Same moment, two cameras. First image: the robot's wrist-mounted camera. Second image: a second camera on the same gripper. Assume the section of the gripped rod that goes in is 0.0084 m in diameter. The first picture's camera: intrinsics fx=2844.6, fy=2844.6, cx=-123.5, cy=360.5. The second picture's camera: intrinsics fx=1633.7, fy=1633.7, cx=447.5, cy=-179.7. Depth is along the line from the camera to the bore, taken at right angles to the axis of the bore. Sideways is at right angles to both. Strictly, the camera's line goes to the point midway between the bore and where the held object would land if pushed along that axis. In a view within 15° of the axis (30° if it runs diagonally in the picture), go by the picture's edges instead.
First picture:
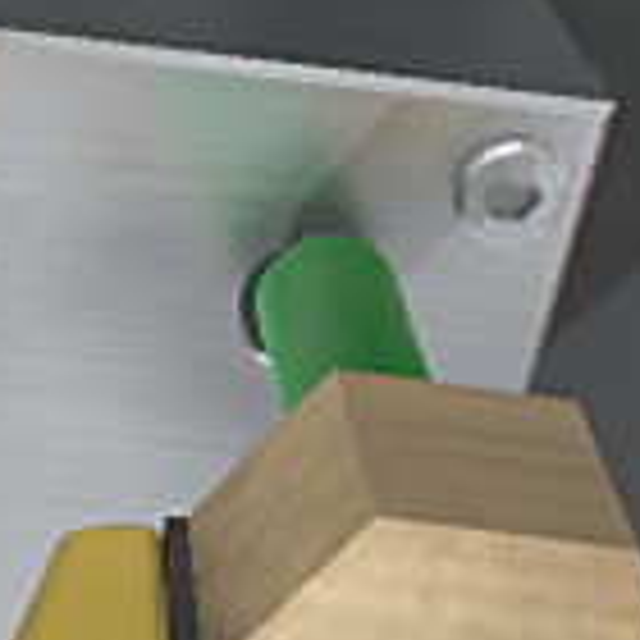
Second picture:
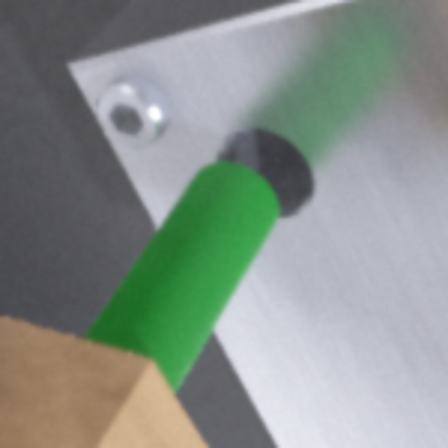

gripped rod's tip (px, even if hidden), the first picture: (325, 292)
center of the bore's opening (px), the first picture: (316, 305)
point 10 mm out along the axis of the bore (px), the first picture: (349, 388)
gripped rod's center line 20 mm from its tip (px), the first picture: (377, 470)
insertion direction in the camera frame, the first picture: [-0.05, -0.49, 0.87]
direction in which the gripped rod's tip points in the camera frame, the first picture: [0.00, -0.49, 0.87]
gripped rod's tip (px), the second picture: (238, 194)
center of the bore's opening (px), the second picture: (265, 173)
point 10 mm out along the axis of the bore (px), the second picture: (215, 241)
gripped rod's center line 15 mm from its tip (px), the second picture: (164, 311)
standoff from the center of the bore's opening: 2 mm
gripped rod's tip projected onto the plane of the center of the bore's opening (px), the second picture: (248, 180)
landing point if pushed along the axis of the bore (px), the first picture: (318, 275)
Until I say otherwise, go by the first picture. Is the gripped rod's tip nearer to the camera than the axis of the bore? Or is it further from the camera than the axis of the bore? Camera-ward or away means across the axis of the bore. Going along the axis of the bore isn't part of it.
nearer
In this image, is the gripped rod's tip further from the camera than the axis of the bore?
no
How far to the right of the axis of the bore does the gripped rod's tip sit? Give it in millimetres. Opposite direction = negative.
+1
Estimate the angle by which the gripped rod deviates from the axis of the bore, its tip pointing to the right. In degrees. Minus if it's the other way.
+3
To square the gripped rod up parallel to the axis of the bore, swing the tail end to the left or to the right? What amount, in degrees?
3 degrees right
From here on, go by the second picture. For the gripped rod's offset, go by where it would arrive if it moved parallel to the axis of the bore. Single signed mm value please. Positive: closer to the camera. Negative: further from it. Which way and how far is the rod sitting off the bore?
-2
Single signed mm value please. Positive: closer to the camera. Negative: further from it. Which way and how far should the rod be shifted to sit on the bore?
2
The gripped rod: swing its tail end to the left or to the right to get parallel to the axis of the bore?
left
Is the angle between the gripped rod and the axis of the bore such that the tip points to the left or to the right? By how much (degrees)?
3 degrees left
